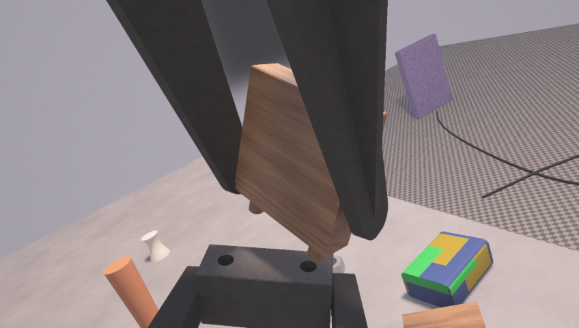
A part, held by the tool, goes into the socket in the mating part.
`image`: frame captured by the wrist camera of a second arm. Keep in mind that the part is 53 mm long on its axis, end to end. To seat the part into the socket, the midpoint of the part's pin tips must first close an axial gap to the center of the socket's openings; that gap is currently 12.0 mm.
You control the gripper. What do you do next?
Swing the part's rear end 10.5 deg left, pivoting on its leading end. Turn it 38.6 deg counterclockwise, as seen from its rear end. Shift the part 6 mm left and 1 mm to the near side. Then push it straight in.
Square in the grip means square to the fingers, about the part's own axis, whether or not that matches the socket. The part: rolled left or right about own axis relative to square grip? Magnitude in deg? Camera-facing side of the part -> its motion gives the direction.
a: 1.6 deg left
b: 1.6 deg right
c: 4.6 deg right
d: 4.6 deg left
d
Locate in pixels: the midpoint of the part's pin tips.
[283, 232]
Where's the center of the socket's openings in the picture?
[266, 263]
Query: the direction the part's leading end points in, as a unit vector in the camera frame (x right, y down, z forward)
[-0.18, 0.87, 0.46]
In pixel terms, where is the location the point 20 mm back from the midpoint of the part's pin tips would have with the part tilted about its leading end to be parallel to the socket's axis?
[282, 182]
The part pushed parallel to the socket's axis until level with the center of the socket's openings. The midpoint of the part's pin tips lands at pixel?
[284, 259]
